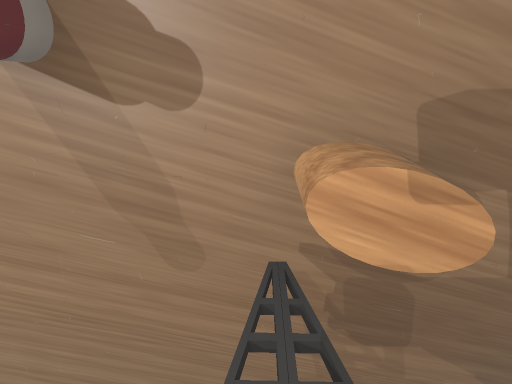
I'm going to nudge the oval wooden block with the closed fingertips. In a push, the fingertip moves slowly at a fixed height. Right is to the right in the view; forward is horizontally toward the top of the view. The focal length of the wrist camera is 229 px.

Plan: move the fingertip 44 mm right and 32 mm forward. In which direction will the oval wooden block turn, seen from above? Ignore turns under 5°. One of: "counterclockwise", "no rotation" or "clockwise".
clockwise

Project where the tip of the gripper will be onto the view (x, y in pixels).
[366, 219]
